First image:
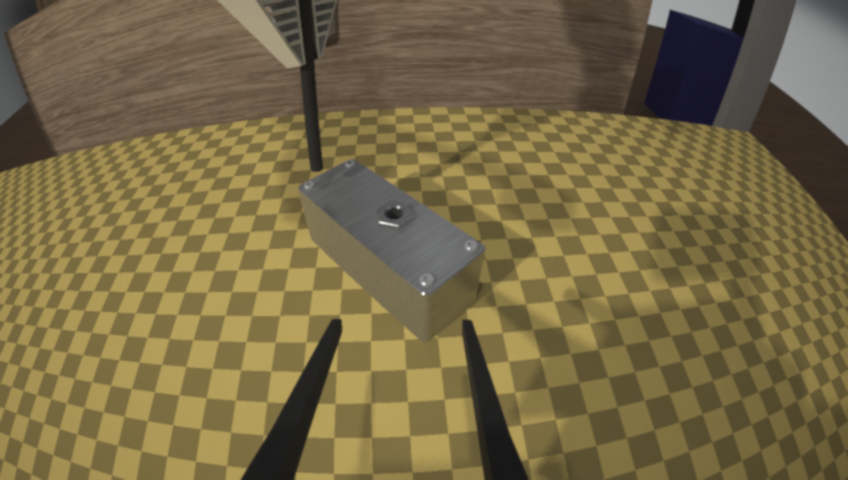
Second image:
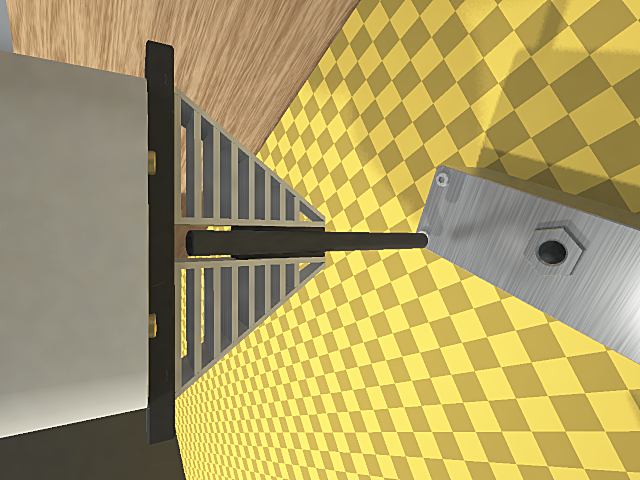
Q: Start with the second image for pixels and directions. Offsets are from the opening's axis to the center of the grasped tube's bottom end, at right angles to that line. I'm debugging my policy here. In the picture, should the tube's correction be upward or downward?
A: Downward

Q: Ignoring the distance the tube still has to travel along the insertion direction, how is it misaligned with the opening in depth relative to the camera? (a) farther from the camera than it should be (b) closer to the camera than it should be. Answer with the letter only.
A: a

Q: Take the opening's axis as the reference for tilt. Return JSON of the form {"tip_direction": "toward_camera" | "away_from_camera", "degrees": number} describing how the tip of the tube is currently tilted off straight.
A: {"tip_direction": "away_from_camera", "degrees": 2}

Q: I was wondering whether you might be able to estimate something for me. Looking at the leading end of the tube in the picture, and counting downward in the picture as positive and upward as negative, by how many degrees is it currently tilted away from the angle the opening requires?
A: +5°

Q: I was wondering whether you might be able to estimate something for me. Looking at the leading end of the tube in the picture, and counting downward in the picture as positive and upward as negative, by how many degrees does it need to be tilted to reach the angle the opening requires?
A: -5°
